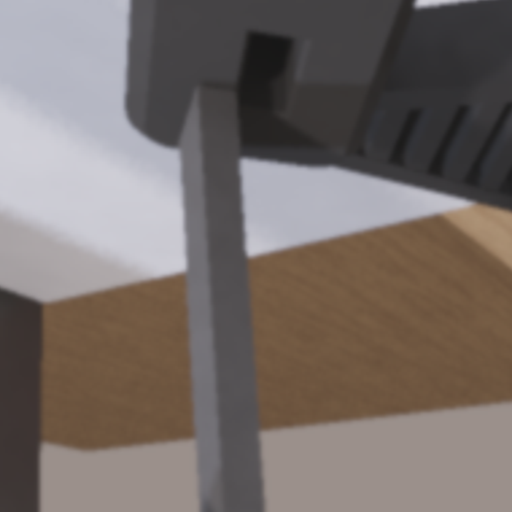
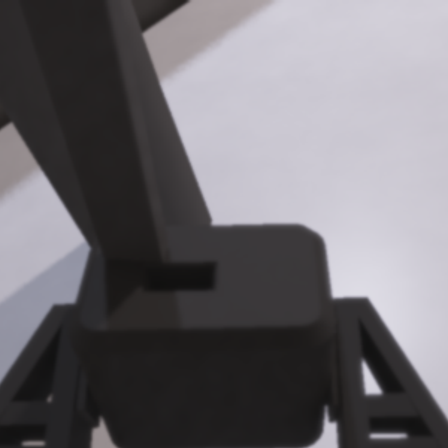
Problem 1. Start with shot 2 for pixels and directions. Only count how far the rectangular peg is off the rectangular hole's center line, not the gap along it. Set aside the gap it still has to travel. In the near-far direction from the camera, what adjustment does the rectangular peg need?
Move it nearer the camera.
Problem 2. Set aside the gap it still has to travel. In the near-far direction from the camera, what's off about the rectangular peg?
It's too far from the camera.
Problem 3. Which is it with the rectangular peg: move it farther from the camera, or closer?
Move it closer to the camera, 6 mm.
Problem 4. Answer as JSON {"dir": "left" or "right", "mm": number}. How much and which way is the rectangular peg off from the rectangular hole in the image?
{"dir": "left", "mm": 4}
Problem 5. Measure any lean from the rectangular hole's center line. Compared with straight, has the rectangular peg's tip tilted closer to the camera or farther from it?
Farther from the camera.
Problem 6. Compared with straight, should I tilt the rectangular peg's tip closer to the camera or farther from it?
Closer to the camera.
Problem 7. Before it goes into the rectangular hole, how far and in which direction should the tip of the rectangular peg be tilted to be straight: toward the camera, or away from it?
4° toward the camera
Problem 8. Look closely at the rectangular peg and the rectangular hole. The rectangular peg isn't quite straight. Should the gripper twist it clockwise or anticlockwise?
anticlockwise
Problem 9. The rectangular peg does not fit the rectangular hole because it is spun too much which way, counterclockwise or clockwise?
clockwise
